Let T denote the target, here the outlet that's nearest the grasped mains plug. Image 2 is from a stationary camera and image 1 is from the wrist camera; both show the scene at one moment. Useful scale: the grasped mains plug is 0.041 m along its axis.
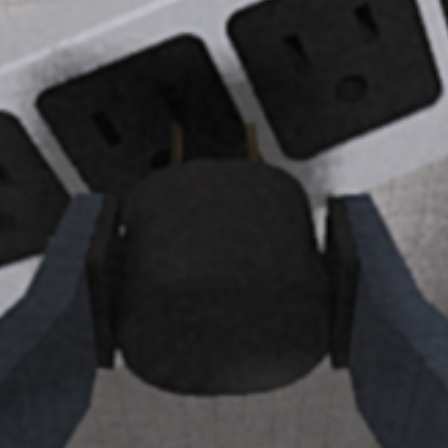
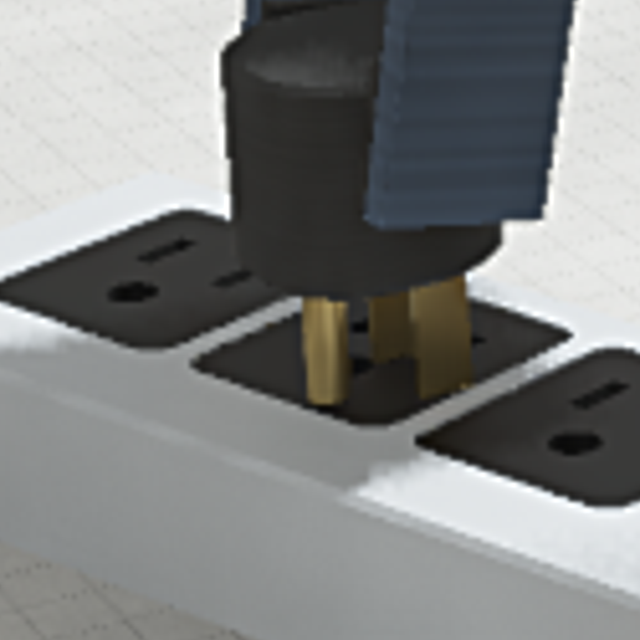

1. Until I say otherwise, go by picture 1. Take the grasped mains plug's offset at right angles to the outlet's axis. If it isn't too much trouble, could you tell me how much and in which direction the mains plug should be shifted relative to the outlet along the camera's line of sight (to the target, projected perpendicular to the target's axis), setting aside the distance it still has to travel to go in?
5.3 mm toward the camera
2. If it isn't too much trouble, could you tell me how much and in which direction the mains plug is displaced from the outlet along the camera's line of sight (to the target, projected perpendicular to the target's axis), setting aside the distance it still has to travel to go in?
5.3 mm away from the camera
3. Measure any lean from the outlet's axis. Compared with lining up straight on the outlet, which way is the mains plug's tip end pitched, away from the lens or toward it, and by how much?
Toward the lens, 2°
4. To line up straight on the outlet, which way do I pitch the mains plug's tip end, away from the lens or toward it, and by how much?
Away from the lens, 2°
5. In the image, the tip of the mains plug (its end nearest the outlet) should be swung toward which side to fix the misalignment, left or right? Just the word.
left
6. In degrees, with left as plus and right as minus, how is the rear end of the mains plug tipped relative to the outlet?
+3°
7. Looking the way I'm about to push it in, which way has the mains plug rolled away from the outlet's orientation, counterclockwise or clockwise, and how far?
Clockwise, 22°.
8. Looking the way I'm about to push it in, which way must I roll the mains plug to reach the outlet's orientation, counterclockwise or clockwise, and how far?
Counterclockwise, 22°.
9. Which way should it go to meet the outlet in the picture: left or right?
Left
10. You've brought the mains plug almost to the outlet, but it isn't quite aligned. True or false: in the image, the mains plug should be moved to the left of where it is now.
True
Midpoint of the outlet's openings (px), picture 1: [153, 138]
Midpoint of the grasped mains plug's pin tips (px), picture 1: [213, 159]
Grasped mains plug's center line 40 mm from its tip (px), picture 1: [225, 338]
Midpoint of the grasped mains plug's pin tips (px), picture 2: [379, 386]
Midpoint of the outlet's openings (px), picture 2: [383, 348]
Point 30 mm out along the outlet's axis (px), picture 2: [381, 106]
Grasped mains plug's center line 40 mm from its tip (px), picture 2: [357, 53]
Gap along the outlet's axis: 0.5 mm
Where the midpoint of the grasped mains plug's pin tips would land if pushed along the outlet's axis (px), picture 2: [379, 390]
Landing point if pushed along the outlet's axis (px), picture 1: [213, 157]
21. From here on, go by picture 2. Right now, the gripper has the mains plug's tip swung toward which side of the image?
Right
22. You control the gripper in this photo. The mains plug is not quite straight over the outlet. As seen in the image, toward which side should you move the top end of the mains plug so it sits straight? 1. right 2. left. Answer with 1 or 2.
1
